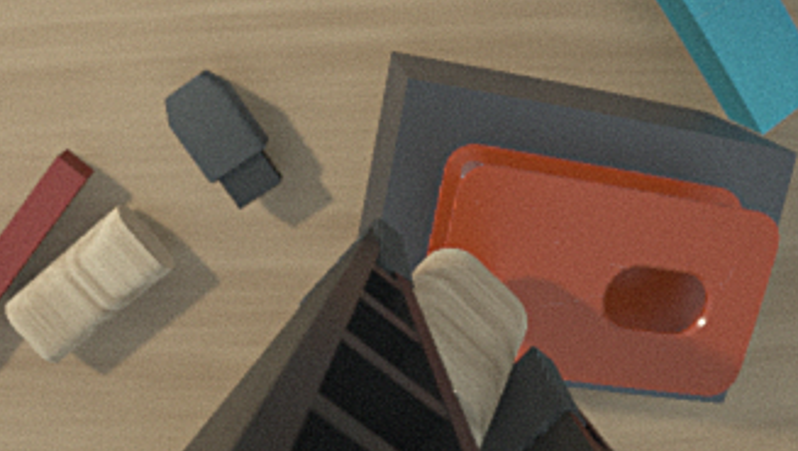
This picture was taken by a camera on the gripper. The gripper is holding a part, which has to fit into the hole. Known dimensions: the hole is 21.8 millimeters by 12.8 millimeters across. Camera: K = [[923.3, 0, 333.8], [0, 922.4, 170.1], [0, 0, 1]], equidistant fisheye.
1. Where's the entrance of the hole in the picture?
(658, 302)
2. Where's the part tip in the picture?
(471, 302)
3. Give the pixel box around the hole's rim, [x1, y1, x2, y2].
[605, 268, 708, 335]
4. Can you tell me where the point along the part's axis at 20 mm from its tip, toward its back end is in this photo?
(446, 343)
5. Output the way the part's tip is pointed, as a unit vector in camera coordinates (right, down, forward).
[0.32, -0.17, 0.93]
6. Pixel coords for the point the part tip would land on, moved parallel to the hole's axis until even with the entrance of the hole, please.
(460, 275)
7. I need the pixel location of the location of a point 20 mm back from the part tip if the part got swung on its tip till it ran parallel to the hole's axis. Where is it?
(490, 351)
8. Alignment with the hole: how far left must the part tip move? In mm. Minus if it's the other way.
-39
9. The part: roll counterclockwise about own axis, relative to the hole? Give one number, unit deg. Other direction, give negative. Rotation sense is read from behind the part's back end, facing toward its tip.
-31
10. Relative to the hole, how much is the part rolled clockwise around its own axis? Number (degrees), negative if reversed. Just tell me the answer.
31
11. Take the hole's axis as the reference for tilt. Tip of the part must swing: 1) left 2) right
1
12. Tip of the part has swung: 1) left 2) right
2
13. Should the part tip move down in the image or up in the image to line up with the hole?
down
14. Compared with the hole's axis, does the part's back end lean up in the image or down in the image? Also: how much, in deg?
up, 3 degrees
